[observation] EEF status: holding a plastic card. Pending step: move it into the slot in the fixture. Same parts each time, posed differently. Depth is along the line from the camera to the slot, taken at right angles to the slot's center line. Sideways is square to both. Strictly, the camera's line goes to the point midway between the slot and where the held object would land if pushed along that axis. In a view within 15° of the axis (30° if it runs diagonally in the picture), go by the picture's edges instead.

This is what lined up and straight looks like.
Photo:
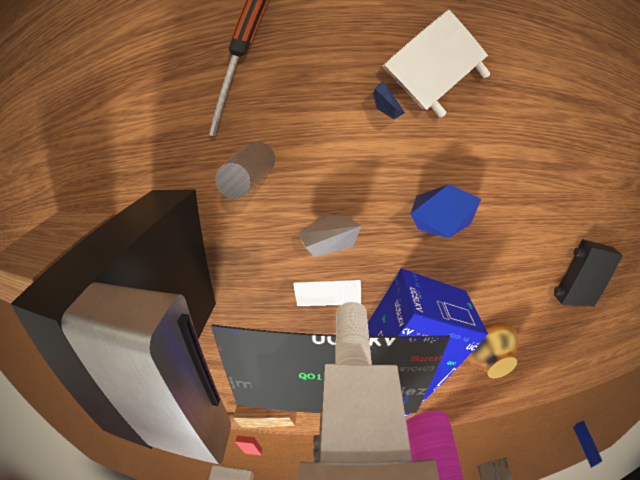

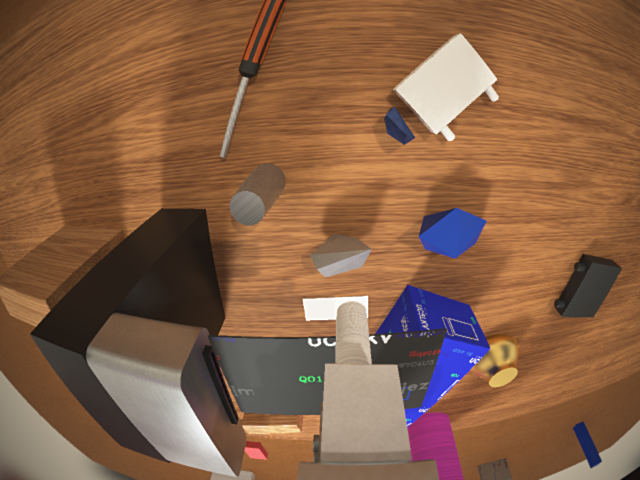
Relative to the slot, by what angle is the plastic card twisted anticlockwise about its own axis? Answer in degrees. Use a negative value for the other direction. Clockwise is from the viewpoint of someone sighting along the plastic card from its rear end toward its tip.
0

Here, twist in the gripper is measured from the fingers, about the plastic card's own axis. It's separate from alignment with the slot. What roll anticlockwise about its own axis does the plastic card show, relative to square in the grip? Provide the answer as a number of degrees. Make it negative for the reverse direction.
0
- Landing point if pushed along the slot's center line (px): (220, 379)
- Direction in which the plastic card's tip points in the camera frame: [-1.00, 0.03, -0.02]

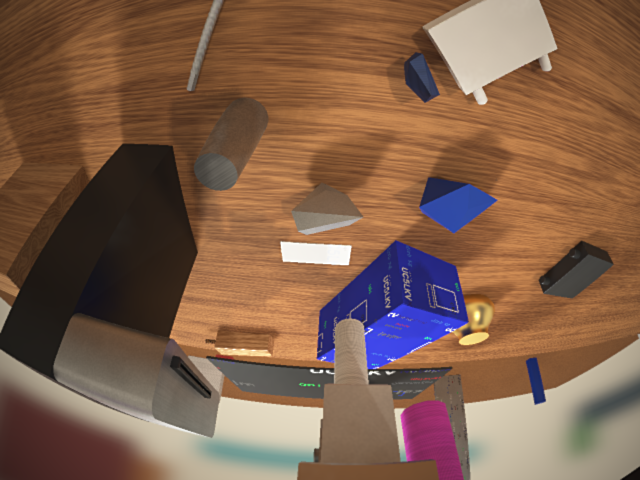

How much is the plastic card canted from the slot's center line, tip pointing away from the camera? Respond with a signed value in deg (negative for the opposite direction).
7

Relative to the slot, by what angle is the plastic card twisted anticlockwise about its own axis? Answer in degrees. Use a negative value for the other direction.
1

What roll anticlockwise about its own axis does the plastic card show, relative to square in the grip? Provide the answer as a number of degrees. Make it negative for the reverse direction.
22
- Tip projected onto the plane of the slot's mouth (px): (198, 371)
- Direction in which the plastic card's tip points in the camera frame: [-1.00, -0.05, -0.01]

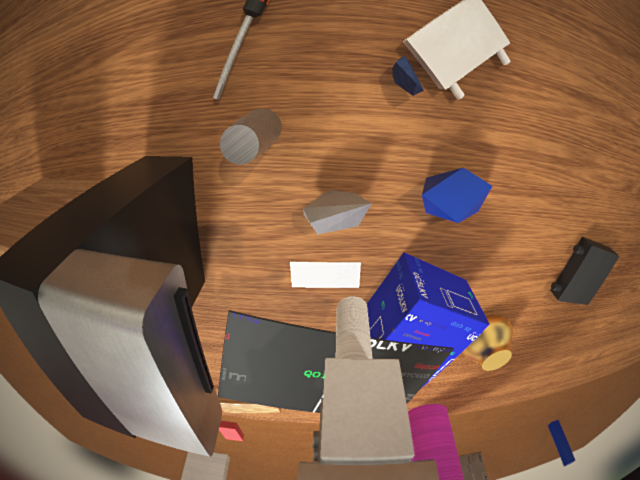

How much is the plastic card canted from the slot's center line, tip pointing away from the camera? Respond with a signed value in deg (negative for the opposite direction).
-12

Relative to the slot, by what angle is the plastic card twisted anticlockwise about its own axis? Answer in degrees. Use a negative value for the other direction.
-2

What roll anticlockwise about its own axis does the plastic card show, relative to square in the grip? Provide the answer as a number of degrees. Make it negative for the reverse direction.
1
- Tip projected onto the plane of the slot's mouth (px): (200, 357)
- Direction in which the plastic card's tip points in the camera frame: [-0.94, -0.24, -0.24]

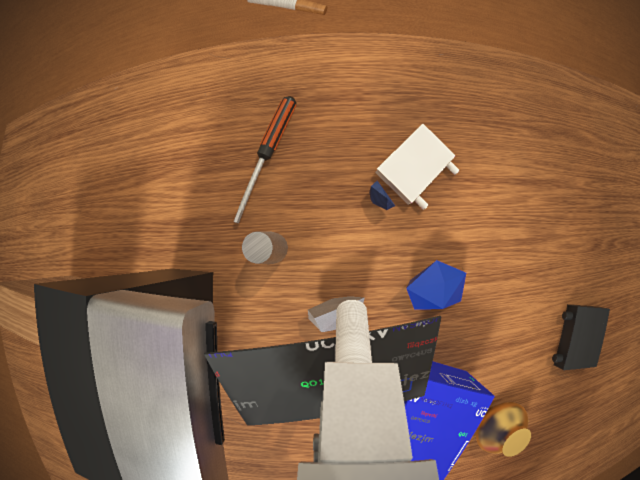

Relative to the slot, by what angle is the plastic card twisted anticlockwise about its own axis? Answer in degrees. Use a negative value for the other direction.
30

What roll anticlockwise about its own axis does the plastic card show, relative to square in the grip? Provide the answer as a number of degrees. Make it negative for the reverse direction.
-1
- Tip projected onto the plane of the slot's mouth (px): (218, 393)
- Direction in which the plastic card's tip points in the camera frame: [-0.98, 0.14, -0.10]

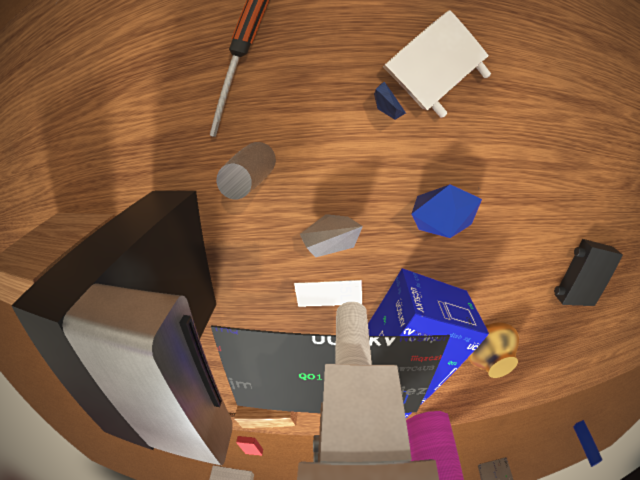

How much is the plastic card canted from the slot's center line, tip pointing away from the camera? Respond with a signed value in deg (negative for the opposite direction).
0

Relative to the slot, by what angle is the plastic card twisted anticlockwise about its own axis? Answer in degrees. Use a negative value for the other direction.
0

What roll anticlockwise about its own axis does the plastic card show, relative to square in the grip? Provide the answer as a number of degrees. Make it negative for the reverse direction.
0
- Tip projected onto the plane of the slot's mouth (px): (206, 368)
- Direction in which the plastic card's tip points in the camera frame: [-1.00, -0.04, -0.02]

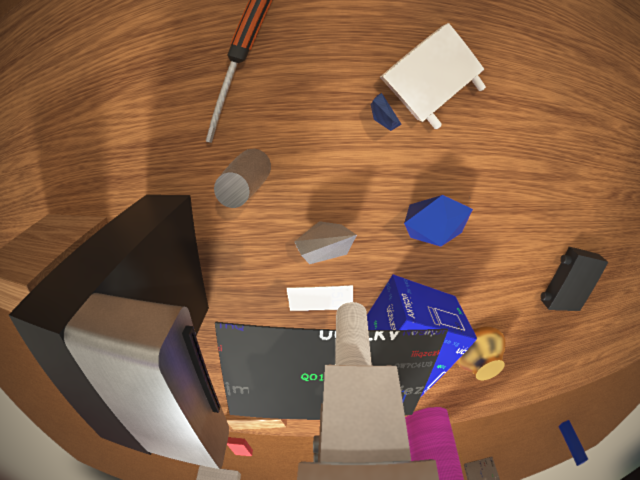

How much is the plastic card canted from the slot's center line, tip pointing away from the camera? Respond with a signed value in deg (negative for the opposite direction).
-4

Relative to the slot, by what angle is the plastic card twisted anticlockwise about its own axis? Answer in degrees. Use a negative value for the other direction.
-7

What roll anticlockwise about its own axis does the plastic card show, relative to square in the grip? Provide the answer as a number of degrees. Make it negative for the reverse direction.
-7
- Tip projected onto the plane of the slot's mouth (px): (200, 371)
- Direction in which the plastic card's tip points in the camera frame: [-0.99, -0.07, -0.14]

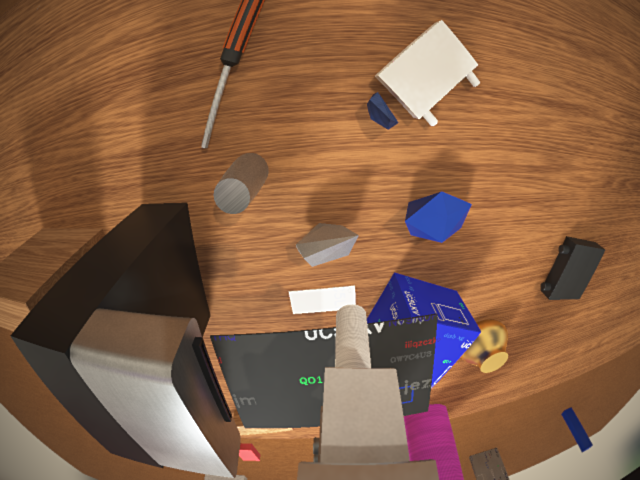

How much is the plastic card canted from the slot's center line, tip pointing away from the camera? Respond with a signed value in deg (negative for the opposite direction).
6

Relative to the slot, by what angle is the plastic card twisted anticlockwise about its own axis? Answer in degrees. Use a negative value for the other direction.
-13

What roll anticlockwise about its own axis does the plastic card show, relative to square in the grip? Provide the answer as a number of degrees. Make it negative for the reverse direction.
-13
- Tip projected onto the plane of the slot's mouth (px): (218, 386)
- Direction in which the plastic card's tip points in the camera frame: [-0.99, 0.10, -0.03]
